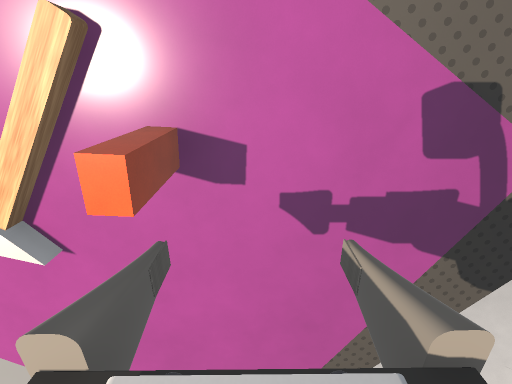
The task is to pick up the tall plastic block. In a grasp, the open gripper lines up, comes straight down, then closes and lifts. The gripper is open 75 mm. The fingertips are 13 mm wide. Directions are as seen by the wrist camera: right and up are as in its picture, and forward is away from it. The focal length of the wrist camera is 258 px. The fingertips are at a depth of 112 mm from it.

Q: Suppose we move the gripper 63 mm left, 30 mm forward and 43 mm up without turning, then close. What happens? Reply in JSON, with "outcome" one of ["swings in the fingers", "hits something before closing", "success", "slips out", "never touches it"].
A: {"outcome": "success"}

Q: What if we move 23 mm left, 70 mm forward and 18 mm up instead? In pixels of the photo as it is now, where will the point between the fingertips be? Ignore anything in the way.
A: [223, 203]

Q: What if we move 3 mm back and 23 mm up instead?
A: [255, 199]

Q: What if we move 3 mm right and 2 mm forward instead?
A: [262, 251]

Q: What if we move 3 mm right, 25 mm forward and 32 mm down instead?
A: [260, 301]
